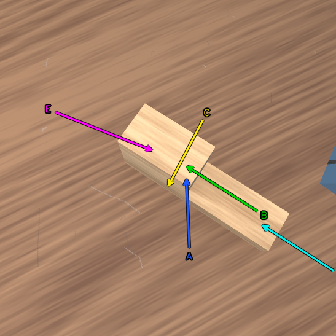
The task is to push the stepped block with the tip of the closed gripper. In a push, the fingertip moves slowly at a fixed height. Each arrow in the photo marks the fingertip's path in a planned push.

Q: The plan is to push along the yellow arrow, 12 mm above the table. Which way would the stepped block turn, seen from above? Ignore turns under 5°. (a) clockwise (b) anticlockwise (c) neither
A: b
